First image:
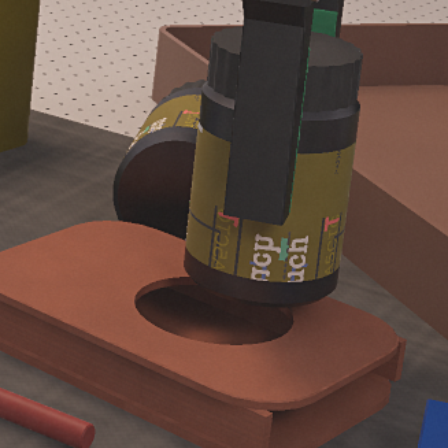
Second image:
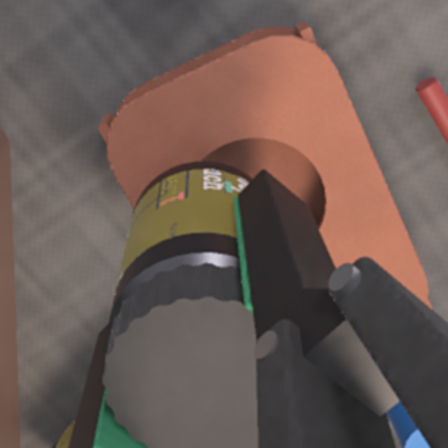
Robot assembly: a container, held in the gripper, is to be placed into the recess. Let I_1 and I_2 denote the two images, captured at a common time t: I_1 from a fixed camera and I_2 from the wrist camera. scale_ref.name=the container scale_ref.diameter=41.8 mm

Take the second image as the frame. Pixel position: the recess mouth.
(254,205)
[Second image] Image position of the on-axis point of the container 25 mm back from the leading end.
(203,270)
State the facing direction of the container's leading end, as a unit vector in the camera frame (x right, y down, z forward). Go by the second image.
[0.02, -0.33, 0.94]
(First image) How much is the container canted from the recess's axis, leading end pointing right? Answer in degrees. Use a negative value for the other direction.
1
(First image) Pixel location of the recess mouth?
(213,309)
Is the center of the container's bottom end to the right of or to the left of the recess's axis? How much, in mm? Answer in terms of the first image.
11.0 mm right
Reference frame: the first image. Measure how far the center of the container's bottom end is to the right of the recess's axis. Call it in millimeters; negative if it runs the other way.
11.0
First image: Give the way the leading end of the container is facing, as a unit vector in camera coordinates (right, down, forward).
[-0.08, 0.96, 0.26]
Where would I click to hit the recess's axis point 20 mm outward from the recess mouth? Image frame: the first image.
(222,240)
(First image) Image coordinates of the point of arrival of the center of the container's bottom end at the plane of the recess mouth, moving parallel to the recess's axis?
(256,299)
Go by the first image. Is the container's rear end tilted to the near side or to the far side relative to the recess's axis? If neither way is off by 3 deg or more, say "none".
none
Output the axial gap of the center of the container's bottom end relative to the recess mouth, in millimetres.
6.0
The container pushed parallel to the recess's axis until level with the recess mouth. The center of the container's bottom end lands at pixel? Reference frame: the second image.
(203,215)
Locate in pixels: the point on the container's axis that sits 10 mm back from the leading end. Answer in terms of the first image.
(263,244)
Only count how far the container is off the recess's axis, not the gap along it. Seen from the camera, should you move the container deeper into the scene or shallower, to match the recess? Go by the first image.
Shallower
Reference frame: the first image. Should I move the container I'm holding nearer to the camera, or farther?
I should move it nearer.
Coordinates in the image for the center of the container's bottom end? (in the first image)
(259,278)
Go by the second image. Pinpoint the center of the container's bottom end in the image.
(203,224)
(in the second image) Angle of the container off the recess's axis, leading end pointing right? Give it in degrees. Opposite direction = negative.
0
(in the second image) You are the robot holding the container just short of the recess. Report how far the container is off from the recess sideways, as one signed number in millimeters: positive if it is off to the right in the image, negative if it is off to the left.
-15.5 mm
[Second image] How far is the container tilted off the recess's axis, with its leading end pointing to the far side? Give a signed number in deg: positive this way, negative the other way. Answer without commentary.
-1
